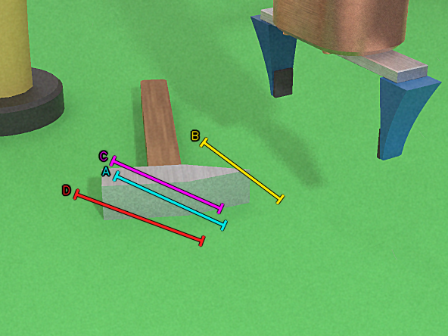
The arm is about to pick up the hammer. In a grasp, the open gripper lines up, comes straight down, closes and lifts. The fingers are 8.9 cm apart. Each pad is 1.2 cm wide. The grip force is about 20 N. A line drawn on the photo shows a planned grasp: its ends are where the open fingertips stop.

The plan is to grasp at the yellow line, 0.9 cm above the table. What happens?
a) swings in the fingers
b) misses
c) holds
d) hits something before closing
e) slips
b
